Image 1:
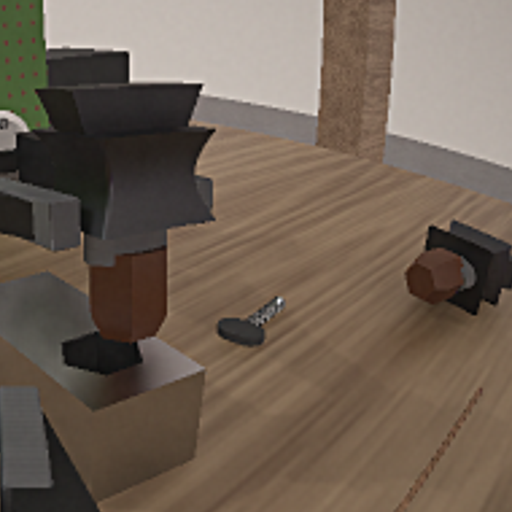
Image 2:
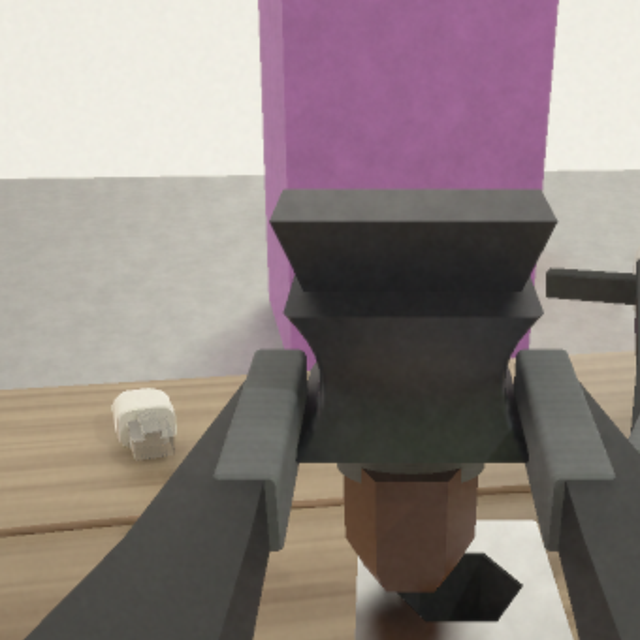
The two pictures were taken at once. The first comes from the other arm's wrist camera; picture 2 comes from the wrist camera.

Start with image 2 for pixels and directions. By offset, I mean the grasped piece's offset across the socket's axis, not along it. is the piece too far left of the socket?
yes
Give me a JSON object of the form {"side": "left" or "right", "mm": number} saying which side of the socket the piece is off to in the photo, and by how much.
{"side": "left", "mm": 8.6}
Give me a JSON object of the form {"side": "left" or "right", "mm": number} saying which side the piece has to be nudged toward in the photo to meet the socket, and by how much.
{"side": "right", "mm": 8.6}
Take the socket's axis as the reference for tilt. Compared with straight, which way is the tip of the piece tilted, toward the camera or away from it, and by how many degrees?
Away from the camera, 5°
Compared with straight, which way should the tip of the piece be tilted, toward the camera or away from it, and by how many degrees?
Toward the camera, 5°
